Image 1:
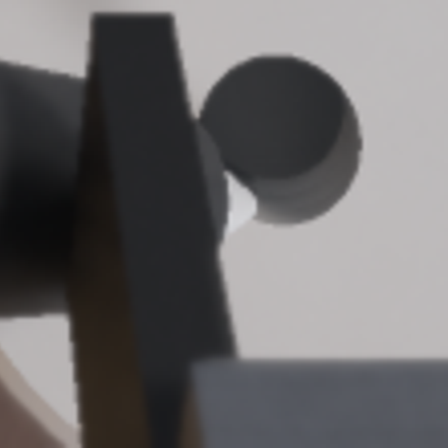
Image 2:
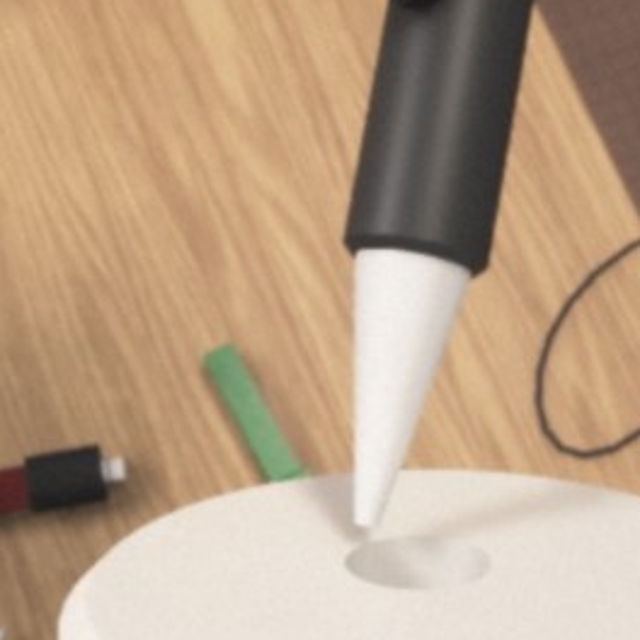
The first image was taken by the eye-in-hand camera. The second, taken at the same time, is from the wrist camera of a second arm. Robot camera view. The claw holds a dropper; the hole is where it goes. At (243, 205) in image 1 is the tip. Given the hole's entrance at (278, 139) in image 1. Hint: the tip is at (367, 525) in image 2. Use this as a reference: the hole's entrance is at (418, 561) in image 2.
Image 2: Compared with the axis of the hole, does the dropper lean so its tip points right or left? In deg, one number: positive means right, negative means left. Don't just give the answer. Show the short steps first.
Tip at (367, 525)
30 mm back along its center line: (424, 203)
If it were straight, that would be at (368, 186)
The difference has a component of 56.8 px right
At about 11.3 px/mm, that's 56.8 / 11.3 = 5.0 mm
Its rear end leans asin(5.0 / 30) = 10° that way, so its tip points left
=> -10
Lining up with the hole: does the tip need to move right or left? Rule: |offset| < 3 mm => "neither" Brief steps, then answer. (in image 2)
Tip at (367, 525), hole at (418, 561)
Gap along the axis ≈ 2.2 mm
Pushed straight in, it lands at (367, 548)
Its miss has a component of 51.8 px left
Scale that way ≈ 11.31 px/mm
Offset = 51.8 / 11.31 = 4.6 mm
=> Right
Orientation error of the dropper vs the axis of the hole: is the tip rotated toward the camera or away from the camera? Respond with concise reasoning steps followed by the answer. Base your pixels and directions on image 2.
If it were straight, the dropper would be seen about 71° from end-on
It's seen about 88° from end-on
Its rear end leans 88 - 71 = 17° away from the camera, so its tip points toward the camera
=> Toward
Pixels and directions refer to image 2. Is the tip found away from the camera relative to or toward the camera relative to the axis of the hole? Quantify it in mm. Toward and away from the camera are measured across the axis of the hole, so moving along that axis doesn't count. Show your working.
Tip at (367, 525), hole at (418, 561)
Gap along the axis ≈ 2.2 mm
Pushed straight in, it lands at (367, 548)
Its miss has a component of 12.4 px away from the camera
Scale that way ≈ 4.04 px/mm
Offset = 12.4 / 4.04 = 3.1 mm
=> 3.1 mm away
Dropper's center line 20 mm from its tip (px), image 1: (156, 199)
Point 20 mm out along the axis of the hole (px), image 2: (421, 335)
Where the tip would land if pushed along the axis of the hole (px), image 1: (243, 200)
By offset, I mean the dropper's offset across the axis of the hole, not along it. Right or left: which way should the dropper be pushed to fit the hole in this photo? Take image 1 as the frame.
It should be pushed to the right.
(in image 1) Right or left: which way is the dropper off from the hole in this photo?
It's off to the left.
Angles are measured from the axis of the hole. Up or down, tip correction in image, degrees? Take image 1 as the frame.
Up 9°
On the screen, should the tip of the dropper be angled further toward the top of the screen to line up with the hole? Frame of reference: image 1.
Yes
